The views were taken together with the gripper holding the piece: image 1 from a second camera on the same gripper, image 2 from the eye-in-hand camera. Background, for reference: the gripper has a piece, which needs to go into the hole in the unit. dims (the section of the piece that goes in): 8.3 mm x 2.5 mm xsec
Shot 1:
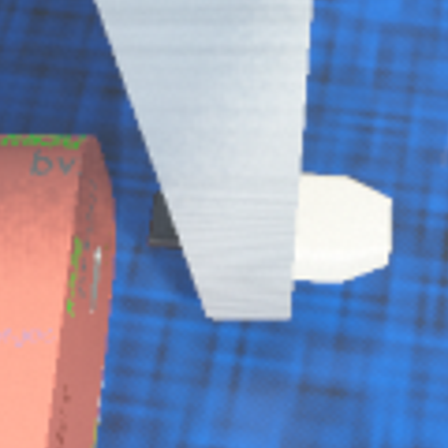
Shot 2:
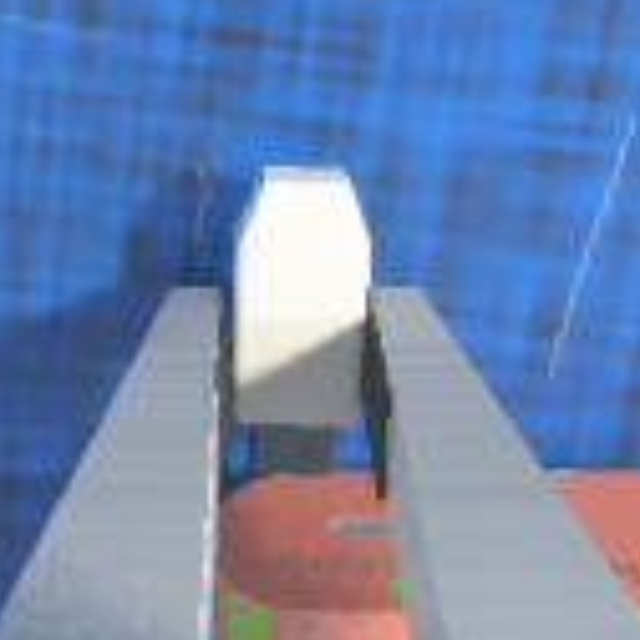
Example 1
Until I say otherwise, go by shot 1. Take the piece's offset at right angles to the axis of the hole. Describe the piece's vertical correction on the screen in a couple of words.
Move it down
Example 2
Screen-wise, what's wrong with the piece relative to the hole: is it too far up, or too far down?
It's too far up on the screen.
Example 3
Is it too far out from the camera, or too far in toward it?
Too far out from the camera, 3.6 mm.
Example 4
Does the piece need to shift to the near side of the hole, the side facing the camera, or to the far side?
near
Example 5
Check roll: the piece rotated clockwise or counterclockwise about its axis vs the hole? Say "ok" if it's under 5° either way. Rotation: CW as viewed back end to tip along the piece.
ok
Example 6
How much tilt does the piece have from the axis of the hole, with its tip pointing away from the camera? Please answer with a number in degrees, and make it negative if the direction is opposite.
1
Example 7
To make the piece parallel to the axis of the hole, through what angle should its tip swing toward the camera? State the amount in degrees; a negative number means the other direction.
1
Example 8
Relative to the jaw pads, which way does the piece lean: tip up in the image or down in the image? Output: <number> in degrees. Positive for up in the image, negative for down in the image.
2
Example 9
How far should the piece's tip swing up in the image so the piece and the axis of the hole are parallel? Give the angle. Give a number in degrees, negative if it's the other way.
-2
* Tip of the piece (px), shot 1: (151, 219)
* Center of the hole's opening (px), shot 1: (95, 278)
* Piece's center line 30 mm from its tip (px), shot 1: (380, 231)
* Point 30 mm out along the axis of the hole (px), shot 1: (328, 283)
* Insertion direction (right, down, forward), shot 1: [-1.00, -0.02, 0.04]
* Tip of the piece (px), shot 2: (290, 470)
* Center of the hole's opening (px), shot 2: (373, 525)
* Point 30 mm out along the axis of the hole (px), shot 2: (381, 251)
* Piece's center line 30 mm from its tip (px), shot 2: (304, 187)
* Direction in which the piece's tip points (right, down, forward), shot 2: [-0.04, 0.94, 0.34]
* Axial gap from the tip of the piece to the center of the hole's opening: 6.7 mm
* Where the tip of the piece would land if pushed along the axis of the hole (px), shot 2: (289, 527)
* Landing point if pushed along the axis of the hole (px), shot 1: (101, 218)
